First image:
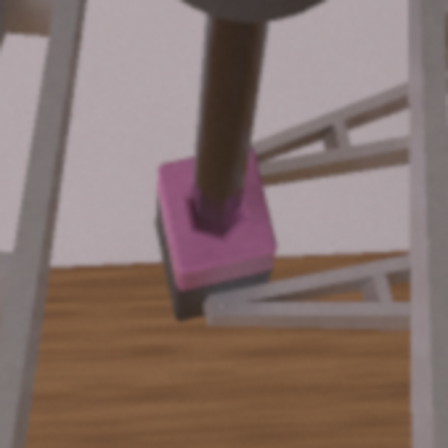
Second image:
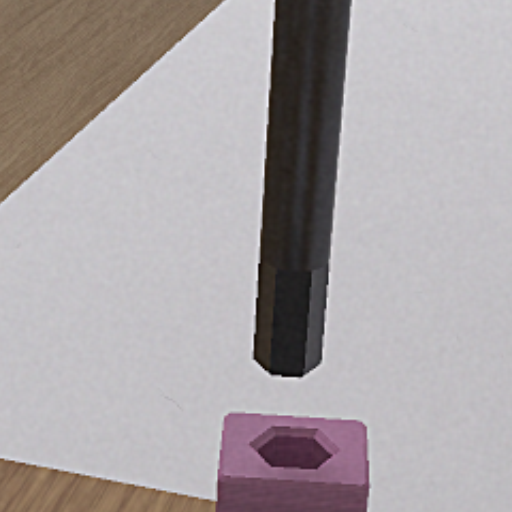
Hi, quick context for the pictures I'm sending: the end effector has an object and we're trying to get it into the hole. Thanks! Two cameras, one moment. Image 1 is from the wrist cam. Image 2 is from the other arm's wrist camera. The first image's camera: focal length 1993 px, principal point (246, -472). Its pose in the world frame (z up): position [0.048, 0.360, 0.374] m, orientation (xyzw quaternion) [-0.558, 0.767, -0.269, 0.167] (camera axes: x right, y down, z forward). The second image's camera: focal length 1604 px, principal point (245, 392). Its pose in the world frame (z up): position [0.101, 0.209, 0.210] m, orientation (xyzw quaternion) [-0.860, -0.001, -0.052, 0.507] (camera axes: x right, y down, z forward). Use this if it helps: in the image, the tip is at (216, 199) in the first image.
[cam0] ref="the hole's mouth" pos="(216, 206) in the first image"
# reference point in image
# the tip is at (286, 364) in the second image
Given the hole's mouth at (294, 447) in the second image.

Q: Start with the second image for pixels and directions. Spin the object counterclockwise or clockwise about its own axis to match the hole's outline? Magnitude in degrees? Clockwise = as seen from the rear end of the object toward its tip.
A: 0 degrees

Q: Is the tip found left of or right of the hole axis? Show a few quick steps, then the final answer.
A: Tip at (286, 364), hole at (294, 447)
Gap along the axis ≈ 7.7 mm
Pushed straight in, it lands at (281, 442)
Its miss has a component of 13.9 px left
Scale that way ≈ 11.44 px/mm
Offset = 13.9 / 11.44 = 1.2 mm
=> left

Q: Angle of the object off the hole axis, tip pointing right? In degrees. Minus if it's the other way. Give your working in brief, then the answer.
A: Tip at (286, 364)
30 mm back along its center line: (312, 15)
If it were straight, that would be at (312, 15)
The difference has a component of 0.0 px left
At about 13.09 px/mm, that's 0.0 / 13.09 = 0.0 mm
Its rear end leans asin(0.0 / 30) = 0° that way
=> 0

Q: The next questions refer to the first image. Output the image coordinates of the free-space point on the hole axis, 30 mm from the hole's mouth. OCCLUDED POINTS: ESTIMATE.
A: (227, 124)

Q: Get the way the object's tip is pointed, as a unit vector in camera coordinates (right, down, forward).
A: [-0.05, 0.57, 0.82]

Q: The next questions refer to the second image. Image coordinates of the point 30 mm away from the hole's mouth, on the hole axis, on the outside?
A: (320, 116)

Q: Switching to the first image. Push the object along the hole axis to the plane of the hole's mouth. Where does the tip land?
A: (214, 218)

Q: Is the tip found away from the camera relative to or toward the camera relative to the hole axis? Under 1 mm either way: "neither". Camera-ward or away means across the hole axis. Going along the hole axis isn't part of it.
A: toward

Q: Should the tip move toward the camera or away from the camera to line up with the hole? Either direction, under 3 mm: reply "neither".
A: neither

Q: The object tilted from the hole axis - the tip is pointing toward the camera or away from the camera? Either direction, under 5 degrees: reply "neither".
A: neither

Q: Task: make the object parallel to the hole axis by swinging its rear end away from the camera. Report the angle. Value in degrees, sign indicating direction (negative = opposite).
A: 0
